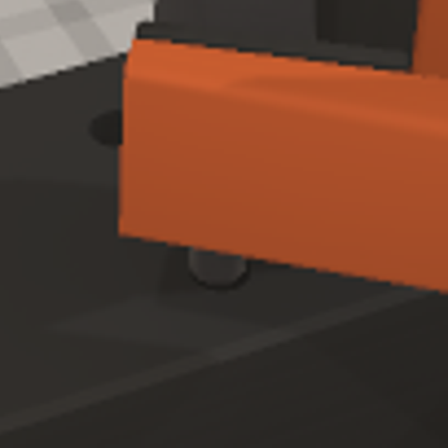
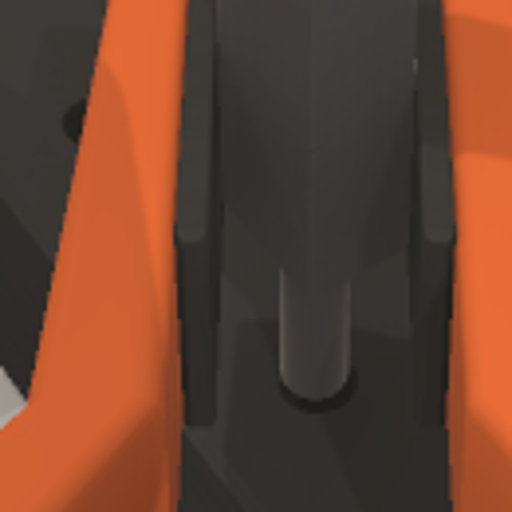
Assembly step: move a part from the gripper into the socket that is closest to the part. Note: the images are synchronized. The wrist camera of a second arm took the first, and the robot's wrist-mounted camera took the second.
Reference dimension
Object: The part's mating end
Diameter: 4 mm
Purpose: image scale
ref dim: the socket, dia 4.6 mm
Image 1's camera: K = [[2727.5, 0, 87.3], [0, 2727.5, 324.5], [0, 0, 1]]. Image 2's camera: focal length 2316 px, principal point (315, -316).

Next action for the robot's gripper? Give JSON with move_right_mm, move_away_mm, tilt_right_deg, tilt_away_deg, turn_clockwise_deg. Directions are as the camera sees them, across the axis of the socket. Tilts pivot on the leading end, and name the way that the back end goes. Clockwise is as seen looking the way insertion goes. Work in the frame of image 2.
{"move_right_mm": 0.2, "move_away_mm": -0.2, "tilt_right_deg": 0, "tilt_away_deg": 0, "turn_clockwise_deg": 0}
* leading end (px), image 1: (217, 266)
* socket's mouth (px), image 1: (220, 269)
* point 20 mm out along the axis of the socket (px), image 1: (233, 62)
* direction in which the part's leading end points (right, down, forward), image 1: [-0.01, 0.72, 0.70]
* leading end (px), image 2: (314, 372)
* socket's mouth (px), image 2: (317, 379)
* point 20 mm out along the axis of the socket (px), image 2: (317, 145)
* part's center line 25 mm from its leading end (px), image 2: (315, 71)
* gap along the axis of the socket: 0 mm
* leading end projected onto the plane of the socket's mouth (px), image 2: (314, 376)
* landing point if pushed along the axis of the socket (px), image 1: (217, 270)
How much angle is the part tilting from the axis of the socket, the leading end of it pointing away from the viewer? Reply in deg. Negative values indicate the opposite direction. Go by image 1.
-0.1
